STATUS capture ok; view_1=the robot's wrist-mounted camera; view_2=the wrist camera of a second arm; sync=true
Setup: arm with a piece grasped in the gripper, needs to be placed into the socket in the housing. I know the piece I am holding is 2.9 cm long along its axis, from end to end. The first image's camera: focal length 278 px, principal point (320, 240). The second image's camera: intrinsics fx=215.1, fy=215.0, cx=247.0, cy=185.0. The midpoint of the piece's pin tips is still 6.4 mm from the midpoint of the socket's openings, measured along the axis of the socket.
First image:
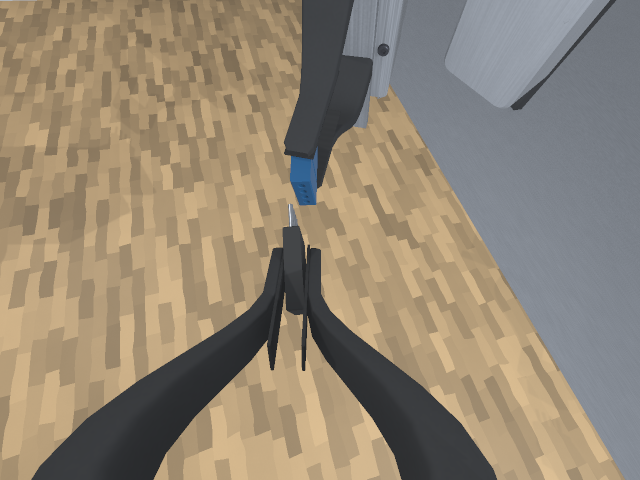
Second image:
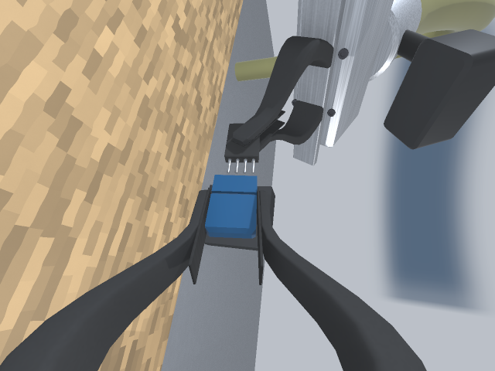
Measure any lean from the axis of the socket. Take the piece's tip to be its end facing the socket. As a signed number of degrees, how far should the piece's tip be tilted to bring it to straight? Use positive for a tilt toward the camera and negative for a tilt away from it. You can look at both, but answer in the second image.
+6°

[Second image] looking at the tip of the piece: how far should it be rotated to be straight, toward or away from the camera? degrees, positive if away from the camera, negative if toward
-6°

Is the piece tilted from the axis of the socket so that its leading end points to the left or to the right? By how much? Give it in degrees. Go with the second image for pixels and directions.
0°

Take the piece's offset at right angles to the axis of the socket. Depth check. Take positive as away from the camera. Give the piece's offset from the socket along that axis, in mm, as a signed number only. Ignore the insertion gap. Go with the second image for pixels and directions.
+2.9
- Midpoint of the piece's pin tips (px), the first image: (293, 212)
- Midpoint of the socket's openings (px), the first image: (304, 194)
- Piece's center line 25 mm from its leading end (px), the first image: (298, 297)
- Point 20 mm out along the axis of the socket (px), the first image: (302, 257)
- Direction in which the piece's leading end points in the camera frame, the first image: [-0.09, -0.94, 0.33]
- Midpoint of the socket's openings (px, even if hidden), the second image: (236, 179)
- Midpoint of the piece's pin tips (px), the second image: (240, 172)
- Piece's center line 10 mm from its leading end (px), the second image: (242, 155)
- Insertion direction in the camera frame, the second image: [-0.05, 0.77, -0.64]
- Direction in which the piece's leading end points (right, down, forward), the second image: [-0.06, 0.83, -0.56]
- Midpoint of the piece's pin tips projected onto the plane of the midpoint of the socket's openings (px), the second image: (239, 184)
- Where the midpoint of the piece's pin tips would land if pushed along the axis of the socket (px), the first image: (294, 193)

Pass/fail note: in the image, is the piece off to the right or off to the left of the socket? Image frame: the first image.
Off to the left

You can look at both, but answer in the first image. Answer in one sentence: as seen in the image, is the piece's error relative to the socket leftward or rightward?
Its error is leftward.
